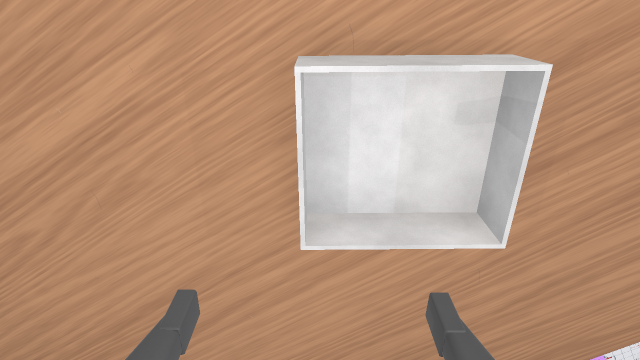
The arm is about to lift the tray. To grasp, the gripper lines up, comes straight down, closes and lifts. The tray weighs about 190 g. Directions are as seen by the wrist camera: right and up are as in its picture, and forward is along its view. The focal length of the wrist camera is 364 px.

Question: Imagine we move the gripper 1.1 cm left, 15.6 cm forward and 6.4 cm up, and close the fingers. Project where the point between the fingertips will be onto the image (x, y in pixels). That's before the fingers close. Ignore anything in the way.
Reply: (303, 162)

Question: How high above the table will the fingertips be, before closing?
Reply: 3.2 cm

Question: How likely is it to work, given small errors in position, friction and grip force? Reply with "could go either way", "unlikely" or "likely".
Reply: likely

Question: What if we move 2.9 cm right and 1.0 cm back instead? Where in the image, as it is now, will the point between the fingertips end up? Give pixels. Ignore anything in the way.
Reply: (390, 312)

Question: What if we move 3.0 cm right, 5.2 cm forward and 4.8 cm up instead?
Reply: (369, 183)
